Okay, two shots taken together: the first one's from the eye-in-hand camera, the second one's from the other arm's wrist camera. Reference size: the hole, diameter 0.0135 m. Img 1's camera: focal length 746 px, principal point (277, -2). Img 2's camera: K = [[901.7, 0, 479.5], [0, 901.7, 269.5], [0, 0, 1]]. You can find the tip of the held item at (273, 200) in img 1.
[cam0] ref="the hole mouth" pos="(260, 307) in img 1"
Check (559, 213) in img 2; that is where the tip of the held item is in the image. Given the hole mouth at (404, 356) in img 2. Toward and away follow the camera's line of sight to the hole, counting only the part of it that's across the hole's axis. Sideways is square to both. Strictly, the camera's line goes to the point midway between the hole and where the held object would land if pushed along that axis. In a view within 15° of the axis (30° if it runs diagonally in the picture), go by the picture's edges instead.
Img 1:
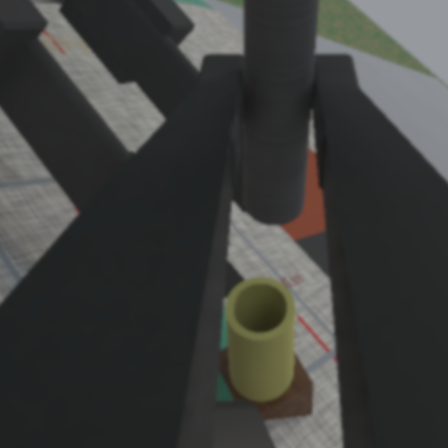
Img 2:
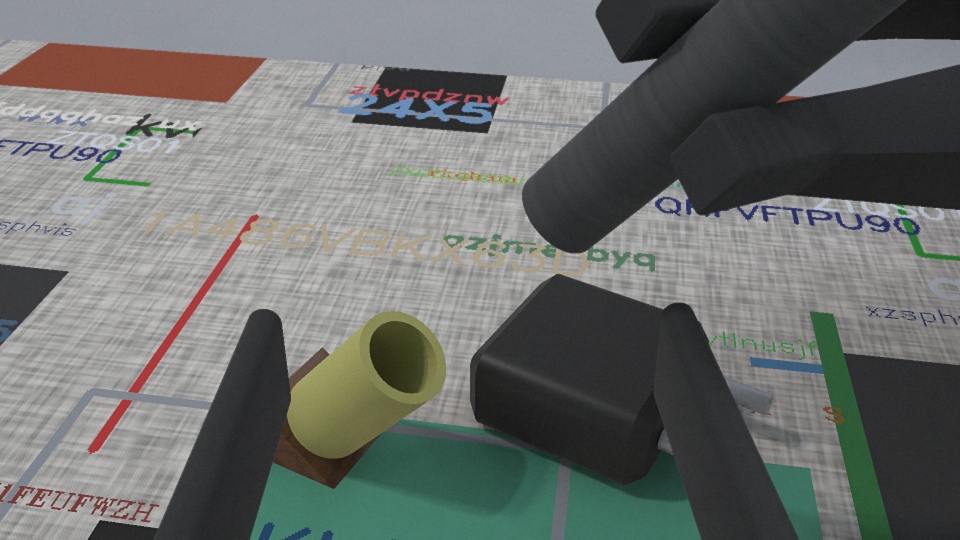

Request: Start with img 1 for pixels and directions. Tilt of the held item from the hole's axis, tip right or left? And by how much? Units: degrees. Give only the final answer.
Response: left, 2°
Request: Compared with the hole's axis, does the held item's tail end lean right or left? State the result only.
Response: right
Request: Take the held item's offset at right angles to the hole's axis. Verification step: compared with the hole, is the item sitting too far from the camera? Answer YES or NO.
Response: NO
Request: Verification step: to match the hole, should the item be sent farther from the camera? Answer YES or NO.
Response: YES
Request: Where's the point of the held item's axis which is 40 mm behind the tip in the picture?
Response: (279, 55)
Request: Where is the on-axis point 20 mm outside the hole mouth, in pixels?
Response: (259, 257)
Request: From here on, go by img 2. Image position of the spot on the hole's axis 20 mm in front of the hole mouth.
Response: (469, 305)
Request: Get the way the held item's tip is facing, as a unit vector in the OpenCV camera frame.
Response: [-0.56, 0.49, 0.67]
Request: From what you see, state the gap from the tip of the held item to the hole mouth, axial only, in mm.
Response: 42 mm
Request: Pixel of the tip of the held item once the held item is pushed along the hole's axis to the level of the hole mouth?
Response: (406, 336)
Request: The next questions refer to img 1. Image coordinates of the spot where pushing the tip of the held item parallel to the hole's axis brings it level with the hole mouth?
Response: (274, 314)
